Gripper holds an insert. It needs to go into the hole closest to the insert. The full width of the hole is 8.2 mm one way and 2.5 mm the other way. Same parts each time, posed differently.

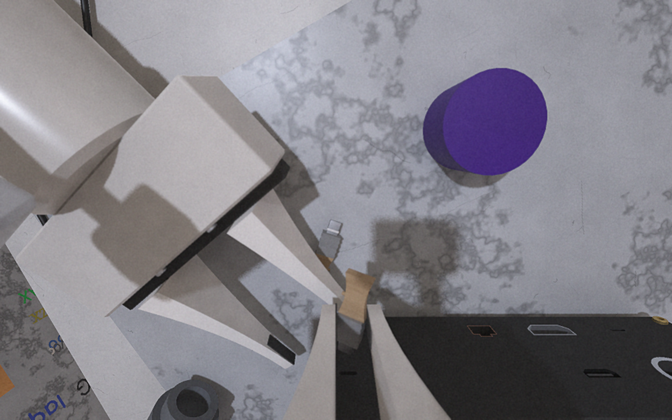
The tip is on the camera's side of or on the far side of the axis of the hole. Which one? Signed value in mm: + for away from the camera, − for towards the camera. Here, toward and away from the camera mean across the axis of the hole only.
0.4

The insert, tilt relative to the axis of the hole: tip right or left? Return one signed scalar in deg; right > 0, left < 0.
-8

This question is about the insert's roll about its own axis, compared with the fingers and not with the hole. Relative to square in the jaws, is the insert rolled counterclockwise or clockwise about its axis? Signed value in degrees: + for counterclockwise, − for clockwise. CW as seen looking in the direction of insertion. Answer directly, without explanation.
-24

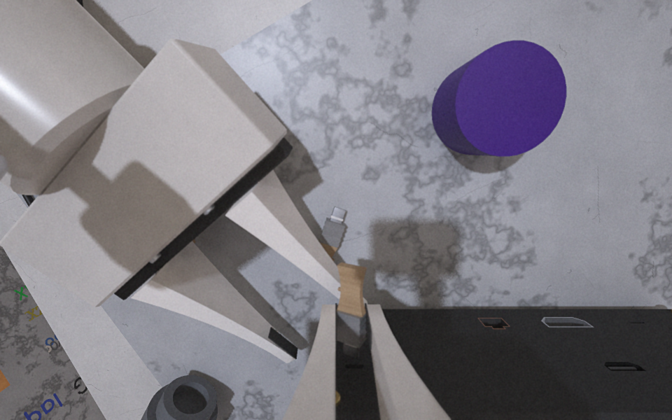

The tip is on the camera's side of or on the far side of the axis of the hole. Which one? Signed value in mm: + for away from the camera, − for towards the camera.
3.2

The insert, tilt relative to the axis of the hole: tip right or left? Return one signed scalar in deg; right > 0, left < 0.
0

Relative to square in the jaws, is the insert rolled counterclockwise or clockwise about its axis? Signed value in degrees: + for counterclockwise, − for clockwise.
-28

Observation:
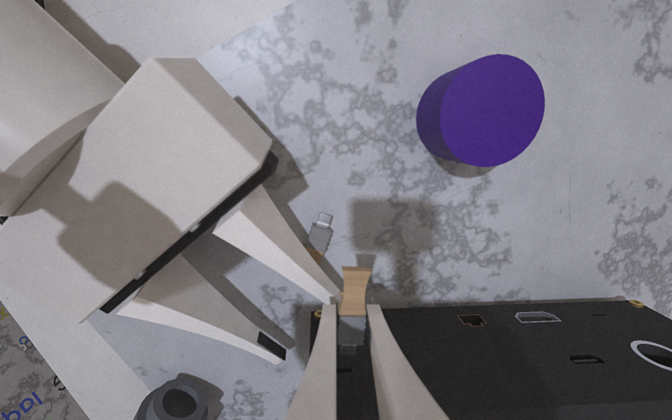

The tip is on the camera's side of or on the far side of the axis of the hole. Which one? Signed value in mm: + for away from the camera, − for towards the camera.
0.4

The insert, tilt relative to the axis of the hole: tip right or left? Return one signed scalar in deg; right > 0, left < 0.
-4

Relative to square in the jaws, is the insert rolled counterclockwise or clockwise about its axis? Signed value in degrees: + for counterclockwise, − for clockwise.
3

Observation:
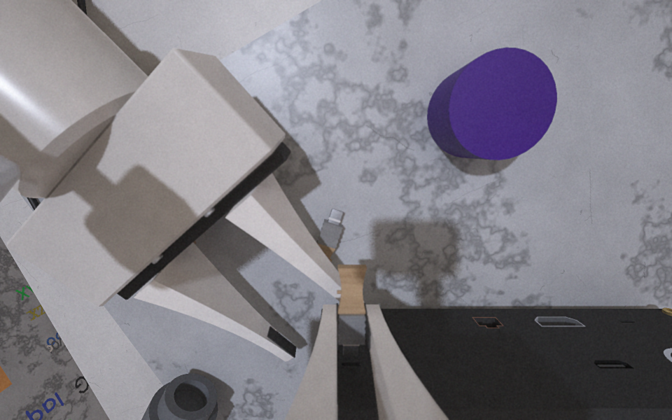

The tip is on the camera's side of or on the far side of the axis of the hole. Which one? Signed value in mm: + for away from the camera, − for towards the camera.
0.0

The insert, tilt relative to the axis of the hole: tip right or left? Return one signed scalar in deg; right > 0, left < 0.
0

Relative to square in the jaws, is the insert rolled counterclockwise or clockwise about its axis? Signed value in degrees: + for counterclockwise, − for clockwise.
0

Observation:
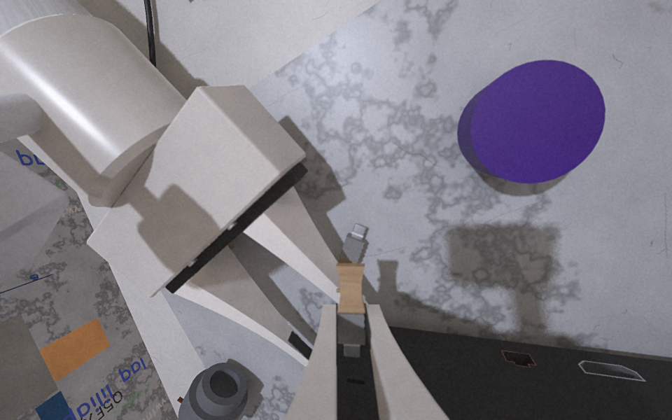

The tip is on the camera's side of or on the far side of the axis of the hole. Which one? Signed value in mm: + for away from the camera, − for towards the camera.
-1.0

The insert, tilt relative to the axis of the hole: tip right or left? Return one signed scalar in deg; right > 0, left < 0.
2

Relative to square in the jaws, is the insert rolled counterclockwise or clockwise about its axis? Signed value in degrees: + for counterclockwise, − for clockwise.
-7

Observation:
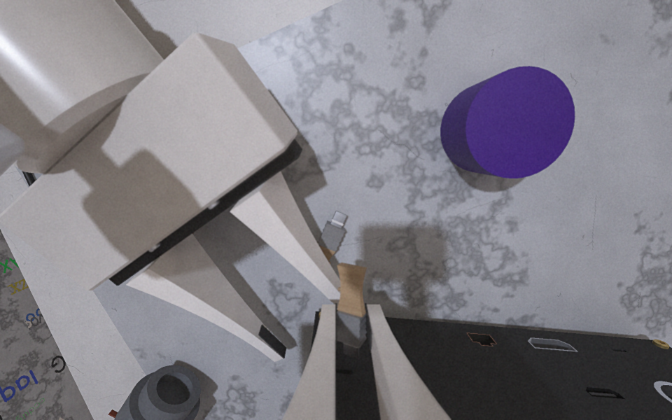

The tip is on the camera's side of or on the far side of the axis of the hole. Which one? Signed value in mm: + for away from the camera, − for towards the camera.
3.1

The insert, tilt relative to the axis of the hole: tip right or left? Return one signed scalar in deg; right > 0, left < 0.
5

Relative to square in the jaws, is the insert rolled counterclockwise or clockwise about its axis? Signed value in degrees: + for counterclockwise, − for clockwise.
-29

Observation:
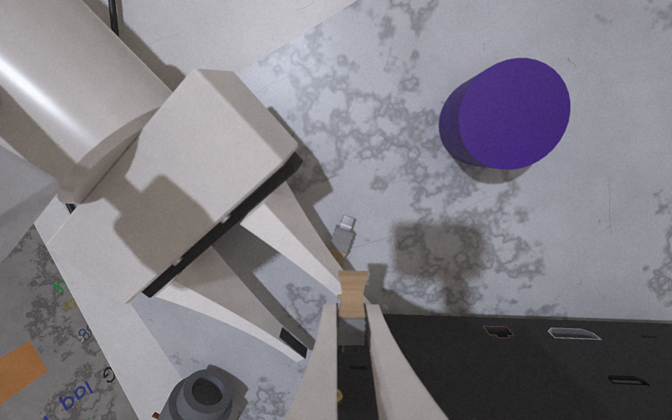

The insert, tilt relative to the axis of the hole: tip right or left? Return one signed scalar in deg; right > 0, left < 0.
-1

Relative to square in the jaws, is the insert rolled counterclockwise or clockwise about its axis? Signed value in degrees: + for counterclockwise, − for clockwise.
0

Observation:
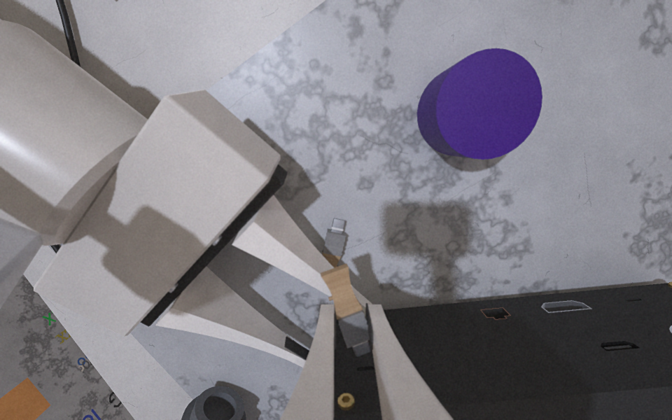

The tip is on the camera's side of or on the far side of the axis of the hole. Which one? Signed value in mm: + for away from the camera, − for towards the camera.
-4.6

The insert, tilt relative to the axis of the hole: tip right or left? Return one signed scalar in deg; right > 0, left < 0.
12

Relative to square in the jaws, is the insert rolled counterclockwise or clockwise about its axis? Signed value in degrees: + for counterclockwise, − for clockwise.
8
